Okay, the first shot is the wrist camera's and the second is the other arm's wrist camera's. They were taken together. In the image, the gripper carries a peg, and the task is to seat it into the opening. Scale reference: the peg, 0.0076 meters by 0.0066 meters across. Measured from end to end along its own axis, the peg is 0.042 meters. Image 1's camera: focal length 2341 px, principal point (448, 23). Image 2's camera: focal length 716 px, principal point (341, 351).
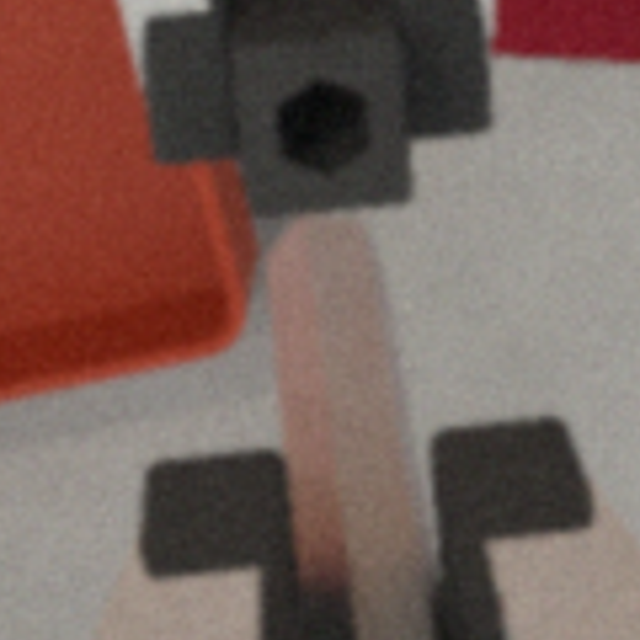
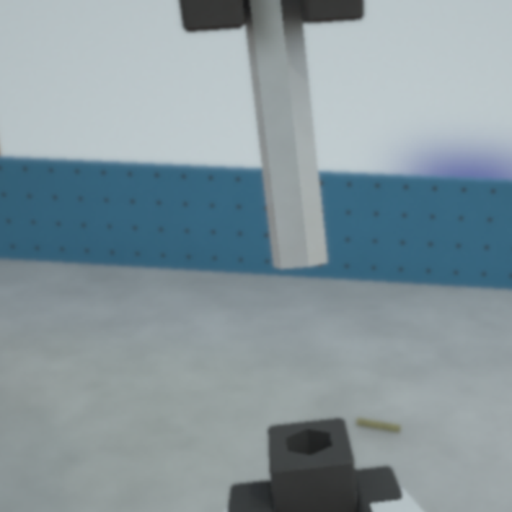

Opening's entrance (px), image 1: (324, 128)
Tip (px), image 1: (324, 261)
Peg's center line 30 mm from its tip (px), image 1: (367, 575)
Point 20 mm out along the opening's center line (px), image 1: (337, 218)
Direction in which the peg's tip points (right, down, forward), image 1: [-0.12, -0.45, 0.89]
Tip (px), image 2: (300, 264)
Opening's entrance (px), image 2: (308, 441)
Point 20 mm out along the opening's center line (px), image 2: (297, 321)
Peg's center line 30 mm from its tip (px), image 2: (274, 31)
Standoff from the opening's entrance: 28.3 mm
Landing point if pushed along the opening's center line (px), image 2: (316, 441)
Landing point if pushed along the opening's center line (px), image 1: (307, 126)

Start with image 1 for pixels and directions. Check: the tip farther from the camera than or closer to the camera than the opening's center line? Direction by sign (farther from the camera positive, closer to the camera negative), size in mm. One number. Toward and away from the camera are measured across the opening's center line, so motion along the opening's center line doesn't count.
-0.3

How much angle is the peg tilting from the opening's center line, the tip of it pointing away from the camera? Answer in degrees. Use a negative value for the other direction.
-12

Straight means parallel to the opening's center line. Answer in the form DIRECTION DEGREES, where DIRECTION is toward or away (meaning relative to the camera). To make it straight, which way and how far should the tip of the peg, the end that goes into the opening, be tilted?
away 12

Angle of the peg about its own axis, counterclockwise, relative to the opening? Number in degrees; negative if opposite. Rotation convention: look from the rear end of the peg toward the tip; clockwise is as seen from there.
15

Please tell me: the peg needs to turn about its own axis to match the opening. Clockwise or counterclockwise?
Clockwise

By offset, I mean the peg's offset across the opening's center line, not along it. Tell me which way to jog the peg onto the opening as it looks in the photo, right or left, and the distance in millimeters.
Right, 1.2 millimeters

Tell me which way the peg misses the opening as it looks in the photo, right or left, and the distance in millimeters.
Left, 1.2 millimeters
